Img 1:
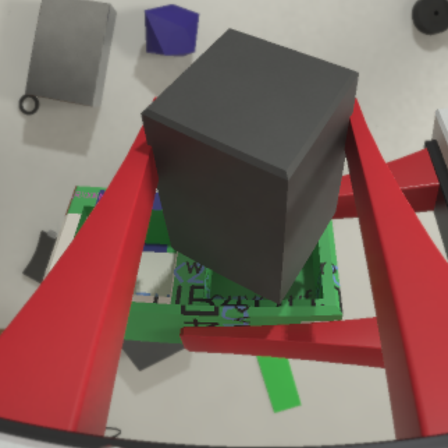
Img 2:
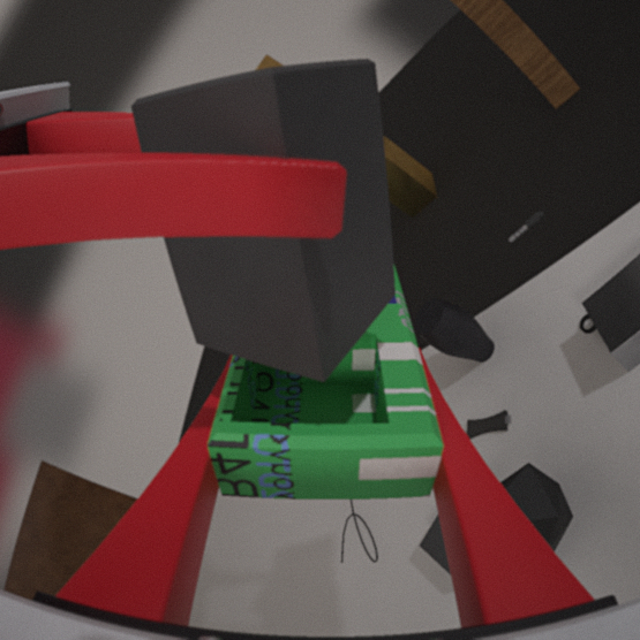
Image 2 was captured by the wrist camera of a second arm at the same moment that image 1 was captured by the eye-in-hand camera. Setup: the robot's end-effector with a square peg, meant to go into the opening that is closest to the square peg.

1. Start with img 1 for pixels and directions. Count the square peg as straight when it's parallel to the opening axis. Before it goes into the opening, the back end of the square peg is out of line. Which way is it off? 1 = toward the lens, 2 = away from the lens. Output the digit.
1

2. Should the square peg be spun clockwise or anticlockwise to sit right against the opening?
anticlockwise

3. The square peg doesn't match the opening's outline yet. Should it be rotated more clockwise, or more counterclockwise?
It should be rotated more counterclockwise.

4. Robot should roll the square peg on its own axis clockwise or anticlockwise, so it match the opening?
anticlockwise

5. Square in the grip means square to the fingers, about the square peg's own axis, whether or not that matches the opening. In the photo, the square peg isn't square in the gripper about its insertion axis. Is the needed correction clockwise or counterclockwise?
Counterclockwise

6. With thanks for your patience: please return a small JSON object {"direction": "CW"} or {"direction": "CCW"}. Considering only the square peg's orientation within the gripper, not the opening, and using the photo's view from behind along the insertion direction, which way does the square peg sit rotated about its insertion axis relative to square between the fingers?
{"direction": "CW"}

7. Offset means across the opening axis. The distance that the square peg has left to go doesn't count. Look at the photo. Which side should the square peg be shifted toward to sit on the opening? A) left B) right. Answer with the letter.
B

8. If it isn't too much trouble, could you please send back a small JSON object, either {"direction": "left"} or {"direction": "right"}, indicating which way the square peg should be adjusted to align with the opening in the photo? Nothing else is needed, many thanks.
{"direction": "right"}

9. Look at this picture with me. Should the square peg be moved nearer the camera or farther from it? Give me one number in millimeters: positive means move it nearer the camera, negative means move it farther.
-3.2 mm
